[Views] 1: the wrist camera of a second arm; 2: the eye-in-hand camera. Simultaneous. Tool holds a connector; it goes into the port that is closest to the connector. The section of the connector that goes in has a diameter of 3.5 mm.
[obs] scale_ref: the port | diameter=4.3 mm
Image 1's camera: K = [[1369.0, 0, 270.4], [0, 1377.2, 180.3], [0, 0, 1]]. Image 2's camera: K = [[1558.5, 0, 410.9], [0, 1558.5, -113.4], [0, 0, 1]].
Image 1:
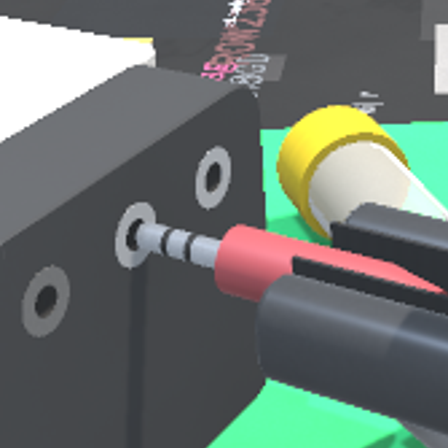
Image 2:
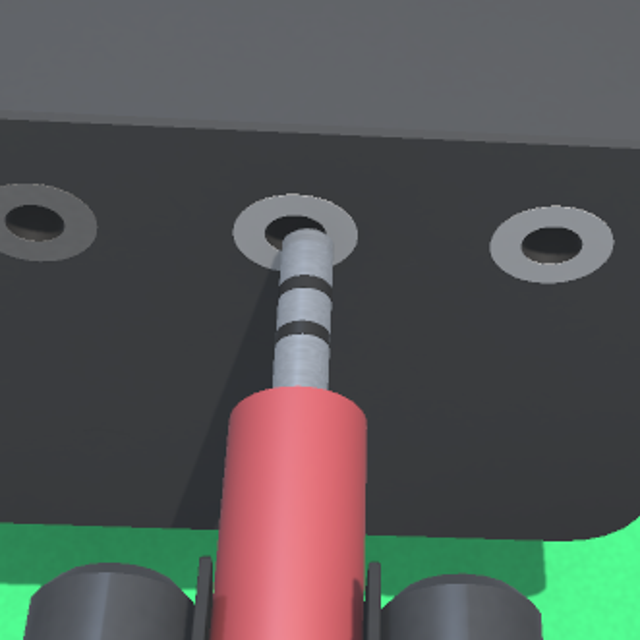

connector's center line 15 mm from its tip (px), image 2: (297, 439)
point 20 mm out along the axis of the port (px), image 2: (278, 512)
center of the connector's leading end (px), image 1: (141, 234)
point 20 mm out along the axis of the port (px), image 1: (270, 271)
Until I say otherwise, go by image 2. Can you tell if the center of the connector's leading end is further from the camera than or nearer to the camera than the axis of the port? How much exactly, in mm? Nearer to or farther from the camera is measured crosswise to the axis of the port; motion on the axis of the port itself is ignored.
0 mm
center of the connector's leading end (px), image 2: (308, 239)
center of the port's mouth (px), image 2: (295, 234)
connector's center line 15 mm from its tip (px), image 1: (240, 260)
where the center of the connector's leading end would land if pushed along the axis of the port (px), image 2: (308, 237)
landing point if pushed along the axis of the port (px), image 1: (140, 233)
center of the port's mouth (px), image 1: (136, 234)
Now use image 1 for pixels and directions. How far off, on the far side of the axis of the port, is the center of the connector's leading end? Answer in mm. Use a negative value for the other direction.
1
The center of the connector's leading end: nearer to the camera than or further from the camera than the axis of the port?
further
